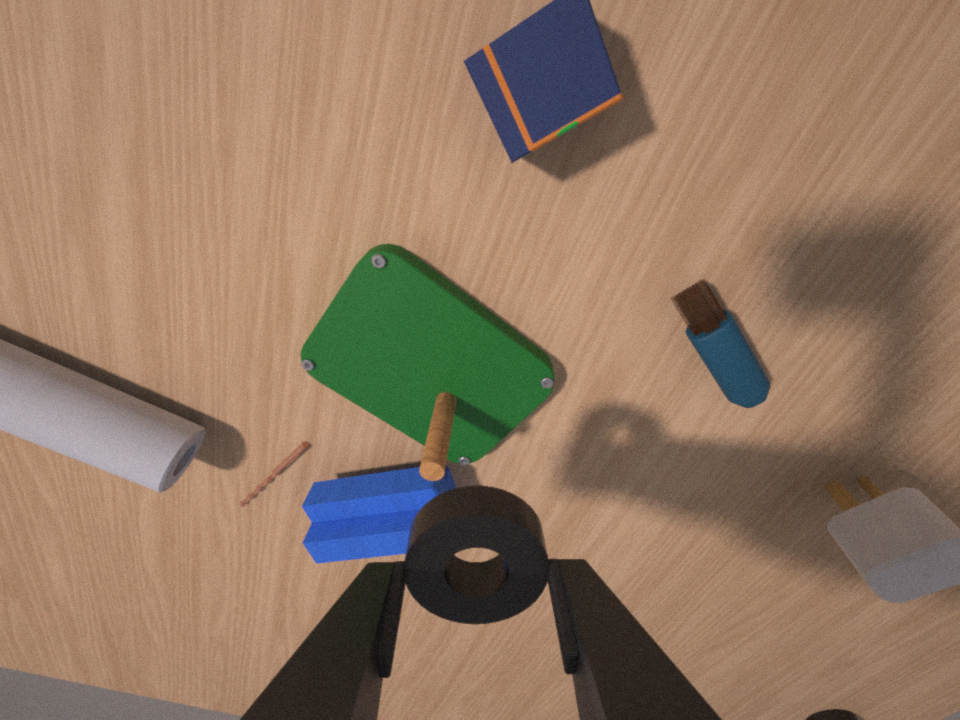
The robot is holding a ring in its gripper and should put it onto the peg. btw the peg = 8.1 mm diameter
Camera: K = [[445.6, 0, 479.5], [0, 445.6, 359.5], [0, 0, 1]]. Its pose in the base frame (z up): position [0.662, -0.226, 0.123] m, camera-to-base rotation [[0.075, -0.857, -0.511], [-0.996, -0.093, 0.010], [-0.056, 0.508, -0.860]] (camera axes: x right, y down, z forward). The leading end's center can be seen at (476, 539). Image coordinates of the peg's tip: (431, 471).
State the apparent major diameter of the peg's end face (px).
25 px
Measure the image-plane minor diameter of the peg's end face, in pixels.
18 px
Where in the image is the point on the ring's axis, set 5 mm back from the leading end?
(476, 555)
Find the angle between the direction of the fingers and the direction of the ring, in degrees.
0°
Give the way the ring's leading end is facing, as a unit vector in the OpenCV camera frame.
[-0.02, -0.38, 0.93]
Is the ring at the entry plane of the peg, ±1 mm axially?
no
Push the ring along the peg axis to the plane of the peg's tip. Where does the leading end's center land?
(483, 449)
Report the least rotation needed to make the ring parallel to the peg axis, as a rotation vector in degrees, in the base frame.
[-3, -9, 0]
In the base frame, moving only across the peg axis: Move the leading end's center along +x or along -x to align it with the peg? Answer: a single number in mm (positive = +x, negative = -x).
-11.5
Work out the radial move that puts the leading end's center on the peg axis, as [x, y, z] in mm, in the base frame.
[-11.5, 15.6, 0.0]
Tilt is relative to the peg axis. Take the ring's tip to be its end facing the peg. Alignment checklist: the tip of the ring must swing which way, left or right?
right
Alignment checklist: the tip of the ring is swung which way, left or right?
left
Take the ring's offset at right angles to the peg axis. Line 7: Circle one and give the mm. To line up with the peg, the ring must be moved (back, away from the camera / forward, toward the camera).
Back, away from the camera, 12.4 mm
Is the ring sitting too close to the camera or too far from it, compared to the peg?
Too close
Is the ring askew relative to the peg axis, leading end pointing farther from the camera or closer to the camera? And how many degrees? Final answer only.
farther, 9°
